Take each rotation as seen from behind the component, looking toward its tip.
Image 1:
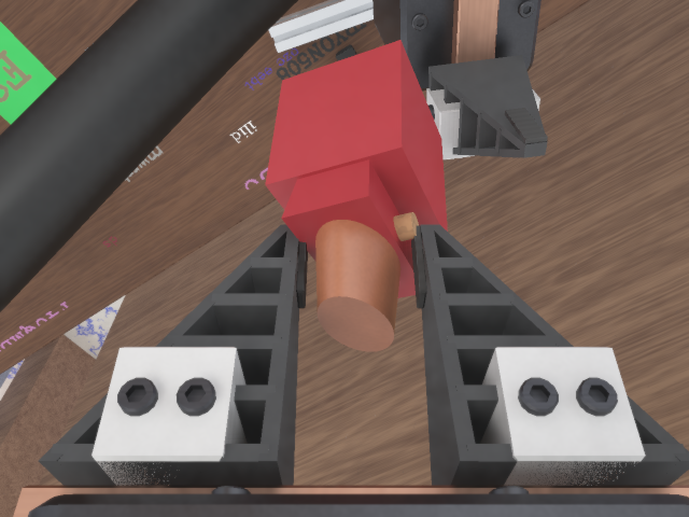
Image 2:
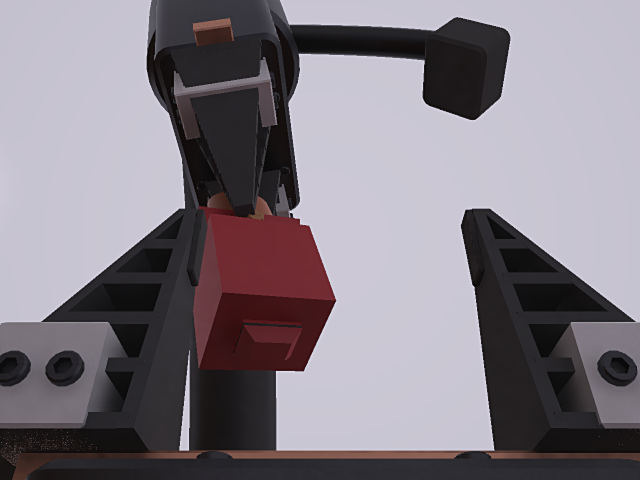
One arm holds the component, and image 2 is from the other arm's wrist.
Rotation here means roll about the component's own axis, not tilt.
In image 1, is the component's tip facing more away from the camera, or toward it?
away
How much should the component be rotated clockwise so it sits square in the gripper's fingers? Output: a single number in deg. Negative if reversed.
+24
